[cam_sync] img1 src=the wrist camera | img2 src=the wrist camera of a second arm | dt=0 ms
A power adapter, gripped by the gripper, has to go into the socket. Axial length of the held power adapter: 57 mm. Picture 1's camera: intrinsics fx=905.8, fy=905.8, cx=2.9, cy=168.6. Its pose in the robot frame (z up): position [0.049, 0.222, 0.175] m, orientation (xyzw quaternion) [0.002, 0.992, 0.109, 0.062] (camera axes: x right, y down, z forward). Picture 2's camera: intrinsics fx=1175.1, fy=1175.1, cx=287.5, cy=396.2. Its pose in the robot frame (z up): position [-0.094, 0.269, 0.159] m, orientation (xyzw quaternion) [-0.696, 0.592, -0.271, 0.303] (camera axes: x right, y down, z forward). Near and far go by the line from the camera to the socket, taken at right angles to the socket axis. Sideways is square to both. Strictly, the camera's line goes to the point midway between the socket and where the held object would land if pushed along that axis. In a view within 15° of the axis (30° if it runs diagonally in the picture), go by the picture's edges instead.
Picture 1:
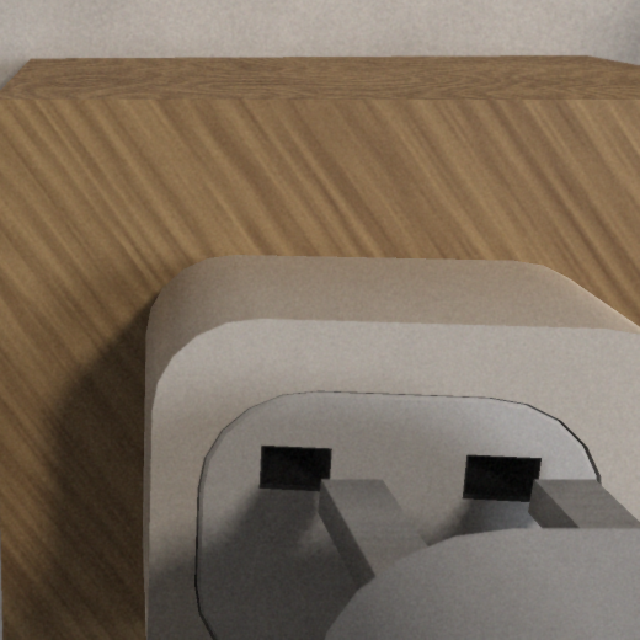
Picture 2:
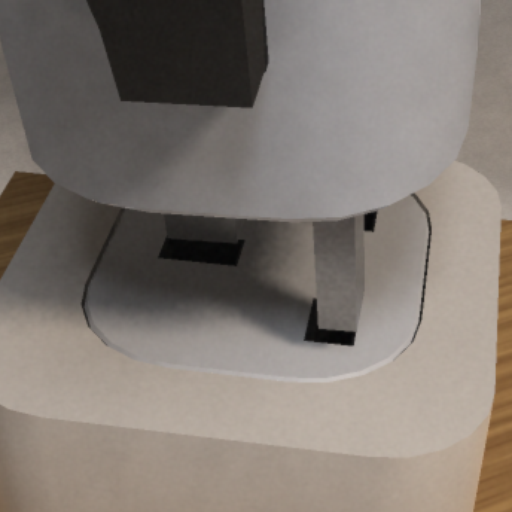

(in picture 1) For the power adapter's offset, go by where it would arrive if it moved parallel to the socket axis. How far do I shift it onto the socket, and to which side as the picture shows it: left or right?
3.9 mm to the left

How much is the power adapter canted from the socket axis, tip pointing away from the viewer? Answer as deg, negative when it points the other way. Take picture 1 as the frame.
-6

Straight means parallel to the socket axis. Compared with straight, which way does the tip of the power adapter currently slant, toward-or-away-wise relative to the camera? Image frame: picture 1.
Toward the camera

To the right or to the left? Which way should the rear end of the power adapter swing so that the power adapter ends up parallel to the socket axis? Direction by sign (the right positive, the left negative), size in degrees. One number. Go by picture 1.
-5

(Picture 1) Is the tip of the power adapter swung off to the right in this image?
No.

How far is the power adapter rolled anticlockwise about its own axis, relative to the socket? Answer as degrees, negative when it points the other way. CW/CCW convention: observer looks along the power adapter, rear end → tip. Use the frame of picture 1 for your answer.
-1

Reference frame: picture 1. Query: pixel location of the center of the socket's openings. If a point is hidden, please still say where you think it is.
x=390, y=548

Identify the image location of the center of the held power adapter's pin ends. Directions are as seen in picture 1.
x=441, y=569

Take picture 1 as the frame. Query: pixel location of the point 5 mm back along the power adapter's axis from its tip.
x=464, y=603

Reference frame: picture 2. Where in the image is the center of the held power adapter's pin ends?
x=271, y=237

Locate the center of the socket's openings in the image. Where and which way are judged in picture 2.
x=264, y=255

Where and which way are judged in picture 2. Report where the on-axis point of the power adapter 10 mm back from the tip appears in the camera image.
x=265, y=164

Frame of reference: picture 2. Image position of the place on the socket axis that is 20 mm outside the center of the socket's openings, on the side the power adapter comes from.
x=265, y=100

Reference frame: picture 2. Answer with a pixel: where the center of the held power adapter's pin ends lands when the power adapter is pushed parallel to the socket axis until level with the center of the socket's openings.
x=271, y=274

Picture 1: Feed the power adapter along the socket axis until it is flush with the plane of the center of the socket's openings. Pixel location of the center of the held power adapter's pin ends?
x=425, y=539

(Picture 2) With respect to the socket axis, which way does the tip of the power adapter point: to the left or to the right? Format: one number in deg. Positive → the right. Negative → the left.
+4
